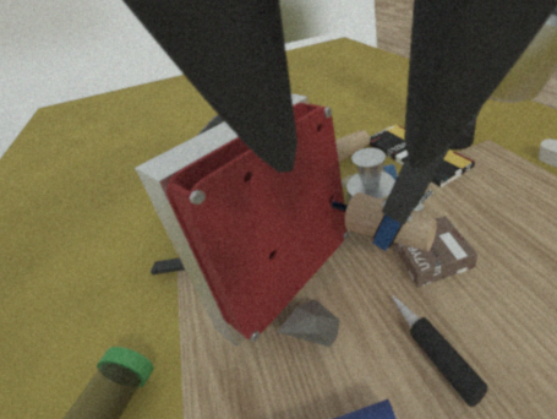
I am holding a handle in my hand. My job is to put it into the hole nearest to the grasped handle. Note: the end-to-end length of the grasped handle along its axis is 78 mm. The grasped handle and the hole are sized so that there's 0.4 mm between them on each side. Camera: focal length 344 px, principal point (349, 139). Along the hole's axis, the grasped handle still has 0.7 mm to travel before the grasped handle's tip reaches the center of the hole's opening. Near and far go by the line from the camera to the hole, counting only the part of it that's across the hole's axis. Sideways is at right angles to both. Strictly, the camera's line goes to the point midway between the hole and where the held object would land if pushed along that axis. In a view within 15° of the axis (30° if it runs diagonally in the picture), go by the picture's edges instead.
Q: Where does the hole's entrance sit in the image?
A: (332, 200)
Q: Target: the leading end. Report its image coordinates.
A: (333, 204)
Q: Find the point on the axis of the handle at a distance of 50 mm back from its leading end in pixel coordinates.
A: (392, 223)
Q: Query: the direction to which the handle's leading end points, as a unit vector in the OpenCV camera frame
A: [-0.87, -0.18, 0.45]
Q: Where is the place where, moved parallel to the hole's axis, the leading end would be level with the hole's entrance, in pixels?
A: (332, 203)
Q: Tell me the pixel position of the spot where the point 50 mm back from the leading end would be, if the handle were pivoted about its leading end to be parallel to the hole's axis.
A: (389, 226)
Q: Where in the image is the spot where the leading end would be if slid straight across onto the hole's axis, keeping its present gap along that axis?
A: (333, 200)
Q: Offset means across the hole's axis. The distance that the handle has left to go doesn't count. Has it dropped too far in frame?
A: Yes
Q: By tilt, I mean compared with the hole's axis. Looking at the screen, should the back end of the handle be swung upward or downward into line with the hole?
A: downward
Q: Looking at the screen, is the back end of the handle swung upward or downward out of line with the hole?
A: upward
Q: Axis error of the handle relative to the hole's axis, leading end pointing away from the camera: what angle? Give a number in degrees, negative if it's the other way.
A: -5
